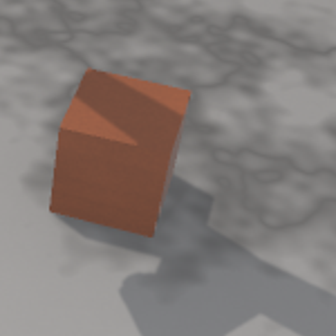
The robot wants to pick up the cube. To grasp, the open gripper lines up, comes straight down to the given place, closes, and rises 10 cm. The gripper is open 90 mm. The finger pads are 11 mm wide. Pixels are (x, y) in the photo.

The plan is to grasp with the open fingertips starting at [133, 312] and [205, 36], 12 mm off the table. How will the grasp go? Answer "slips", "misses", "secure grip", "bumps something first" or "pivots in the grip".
secure grip
